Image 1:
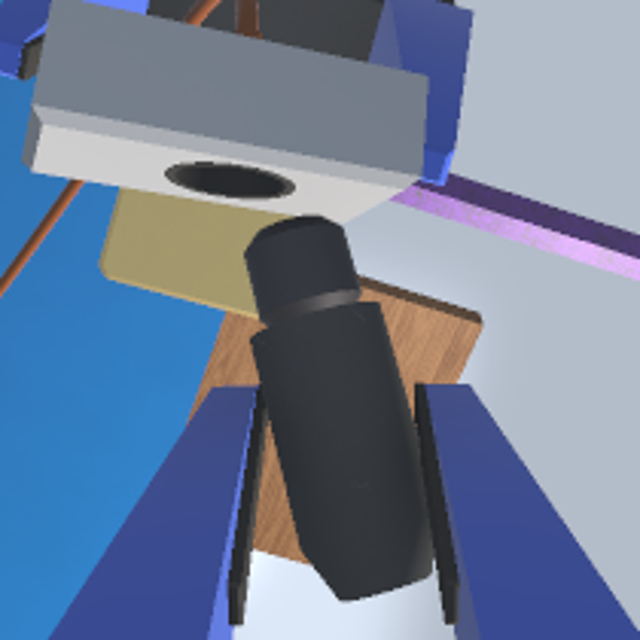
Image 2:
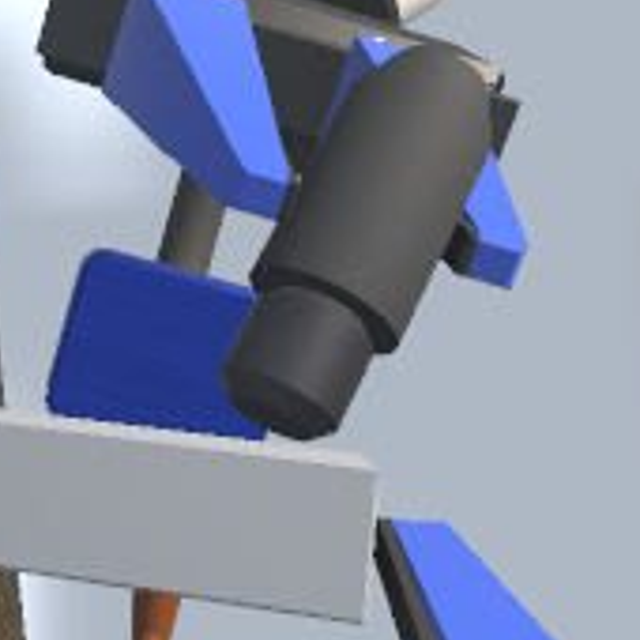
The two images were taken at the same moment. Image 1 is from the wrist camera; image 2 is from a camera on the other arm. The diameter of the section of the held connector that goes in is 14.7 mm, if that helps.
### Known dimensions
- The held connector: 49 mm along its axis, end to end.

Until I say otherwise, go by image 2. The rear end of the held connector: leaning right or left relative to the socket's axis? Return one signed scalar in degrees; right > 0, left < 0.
19.6
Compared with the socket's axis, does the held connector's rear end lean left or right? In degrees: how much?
right, 19.6°
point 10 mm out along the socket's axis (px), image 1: (221, 253)
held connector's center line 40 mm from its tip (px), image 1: (367, 517)
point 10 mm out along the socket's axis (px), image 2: (189, 362)
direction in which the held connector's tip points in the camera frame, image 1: [-0.26, -0.91, 0.33]
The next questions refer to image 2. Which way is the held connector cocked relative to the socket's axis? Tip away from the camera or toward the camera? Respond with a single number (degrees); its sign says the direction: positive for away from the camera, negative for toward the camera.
-5.7
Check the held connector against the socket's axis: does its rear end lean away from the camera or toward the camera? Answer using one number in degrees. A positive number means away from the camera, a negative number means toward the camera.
5.7
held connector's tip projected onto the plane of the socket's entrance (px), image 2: (264, 452)
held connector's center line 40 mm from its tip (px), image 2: (412, 132)
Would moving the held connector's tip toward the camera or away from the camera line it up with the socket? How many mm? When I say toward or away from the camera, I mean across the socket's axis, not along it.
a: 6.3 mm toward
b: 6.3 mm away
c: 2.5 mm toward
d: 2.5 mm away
b
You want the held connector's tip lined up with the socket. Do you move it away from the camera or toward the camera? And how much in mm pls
away, 6.3 mm
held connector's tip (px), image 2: (268, 417)
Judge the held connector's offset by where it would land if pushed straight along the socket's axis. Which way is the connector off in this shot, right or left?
It's off to the right.
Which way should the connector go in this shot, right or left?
It should go left.
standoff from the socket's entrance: 3.9 mm
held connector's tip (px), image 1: (290, 227)
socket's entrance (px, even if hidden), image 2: (177, 447)
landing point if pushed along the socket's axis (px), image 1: (292, 201)
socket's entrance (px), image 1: (230, 181)
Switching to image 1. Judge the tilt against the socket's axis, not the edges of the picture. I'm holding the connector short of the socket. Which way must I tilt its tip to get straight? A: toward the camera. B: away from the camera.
A
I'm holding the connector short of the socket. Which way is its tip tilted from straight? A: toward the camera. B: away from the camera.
B
